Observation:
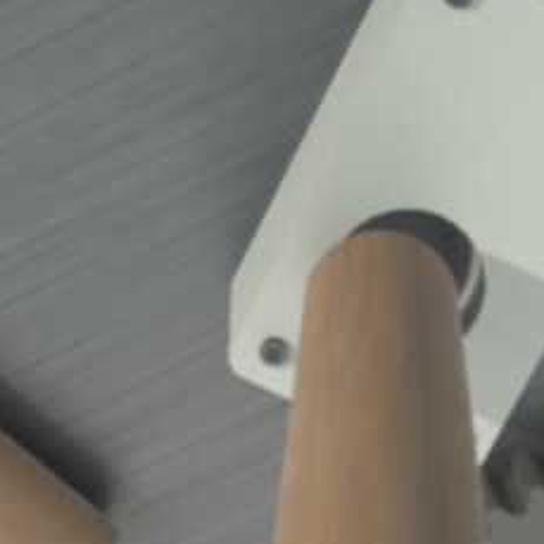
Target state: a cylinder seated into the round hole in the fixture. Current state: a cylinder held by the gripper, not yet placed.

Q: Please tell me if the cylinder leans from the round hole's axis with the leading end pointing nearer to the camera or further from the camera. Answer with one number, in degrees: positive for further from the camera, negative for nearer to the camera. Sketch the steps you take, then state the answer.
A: Leading end at [381, 304]
50 mm back along its center line: [381, 463]
If it were straight, that would be at [415, 429]
The difference has a component of 24.0 px further from the camera
At about 8.65 px/mm, that's 24.0 / 8.65 = 2.8 mm
Its back end leans asin(2.8 / 50) = 3° that way, so its leading end points nearer to the camera
So: -3
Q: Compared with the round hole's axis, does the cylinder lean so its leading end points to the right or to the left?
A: Right
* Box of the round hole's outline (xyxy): [326, 208, 485, 362]
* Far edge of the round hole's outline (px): [428, 359]
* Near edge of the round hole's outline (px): [384, 212]
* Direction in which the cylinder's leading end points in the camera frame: [0.00, -0.38, 0.93]
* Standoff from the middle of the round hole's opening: 7.2 mm
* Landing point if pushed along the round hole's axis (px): [377, 290]
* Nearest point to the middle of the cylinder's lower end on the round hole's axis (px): [411, 300]
